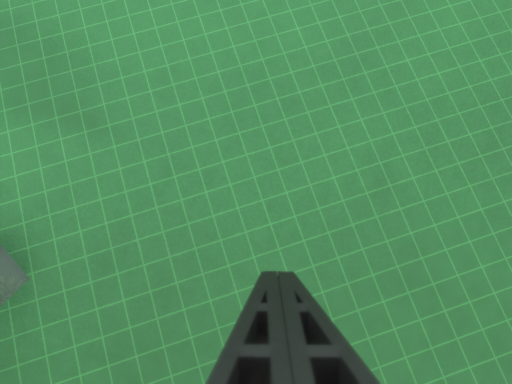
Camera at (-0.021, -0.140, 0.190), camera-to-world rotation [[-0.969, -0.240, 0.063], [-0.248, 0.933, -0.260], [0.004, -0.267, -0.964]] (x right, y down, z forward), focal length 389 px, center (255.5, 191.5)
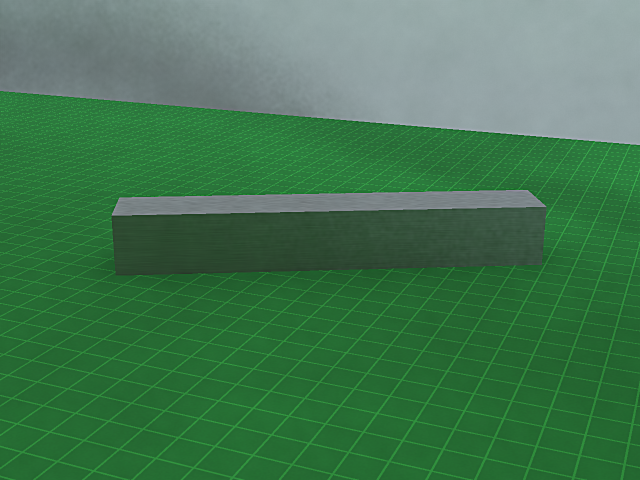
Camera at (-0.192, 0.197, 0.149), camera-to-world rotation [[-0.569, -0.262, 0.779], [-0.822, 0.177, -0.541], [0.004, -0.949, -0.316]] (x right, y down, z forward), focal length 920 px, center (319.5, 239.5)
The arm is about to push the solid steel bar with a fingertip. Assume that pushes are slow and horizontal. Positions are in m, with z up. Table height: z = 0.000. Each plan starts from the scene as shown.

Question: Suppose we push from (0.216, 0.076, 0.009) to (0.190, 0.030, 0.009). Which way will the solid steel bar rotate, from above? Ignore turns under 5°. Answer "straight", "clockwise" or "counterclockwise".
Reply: straight

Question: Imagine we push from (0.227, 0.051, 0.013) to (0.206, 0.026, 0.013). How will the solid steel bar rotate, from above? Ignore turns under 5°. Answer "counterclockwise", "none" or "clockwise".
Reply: none

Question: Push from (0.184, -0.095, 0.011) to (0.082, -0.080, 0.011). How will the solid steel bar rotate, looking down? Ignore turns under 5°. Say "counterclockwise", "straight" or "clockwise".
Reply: clockwise

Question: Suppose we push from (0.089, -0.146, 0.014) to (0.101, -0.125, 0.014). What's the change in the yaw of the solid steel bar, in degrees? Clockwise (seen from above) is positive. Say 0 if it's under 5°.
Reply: 0

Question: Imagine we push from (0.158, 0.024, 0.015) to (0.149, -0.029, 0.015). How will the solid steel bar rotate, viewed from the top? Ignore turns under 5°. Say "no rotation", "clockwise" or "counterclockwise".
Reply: clockwise

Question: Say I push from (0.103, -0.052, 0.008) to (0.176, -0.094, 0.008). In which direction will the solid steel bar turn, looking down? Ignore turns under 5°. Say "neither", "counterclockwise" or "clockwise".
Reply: counterclockwise

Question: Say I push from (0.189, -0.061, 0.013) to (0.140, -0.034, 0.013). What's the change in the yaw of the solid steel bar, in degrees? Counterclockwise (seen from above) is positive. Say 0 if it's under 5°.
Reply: 23

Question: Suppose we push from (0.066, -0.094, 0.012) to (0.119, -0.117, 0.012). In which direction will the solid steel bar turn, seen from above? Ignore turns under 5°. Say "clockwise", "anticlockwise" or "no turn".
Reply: anticlockwise

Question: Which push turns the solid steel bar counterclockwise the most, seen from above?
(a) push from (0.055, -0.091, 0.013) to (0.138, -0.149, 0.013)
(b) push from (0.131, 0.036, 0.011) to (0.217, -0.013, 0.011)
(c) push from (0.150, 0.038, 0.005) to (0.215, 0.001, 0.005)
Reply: (a)
